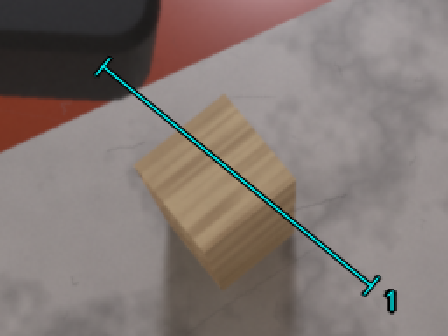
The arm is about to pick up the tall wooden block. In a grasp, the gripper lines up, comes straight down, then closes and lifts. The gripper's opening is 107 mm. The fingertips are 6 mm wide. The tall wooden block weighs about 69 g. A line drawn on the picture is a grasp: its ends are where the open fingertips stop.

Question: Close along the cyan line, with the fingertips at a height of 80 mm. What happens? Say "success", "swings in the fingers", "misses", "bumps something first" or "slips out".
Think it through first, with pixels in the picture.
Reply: Open fingertips: [103, 66] and [371, 286]
Way in: clear.
The fingers overlap it by 25 mm from their tips.
Width at the pads: 33 mm
Once gripped, the pads press on it about 10° from head-on.
Weight: about 69 g
Center of mass: [223, 203], 6 mm horizontally from the middle of where it's gripped
The pads can hold that.
Answer: success
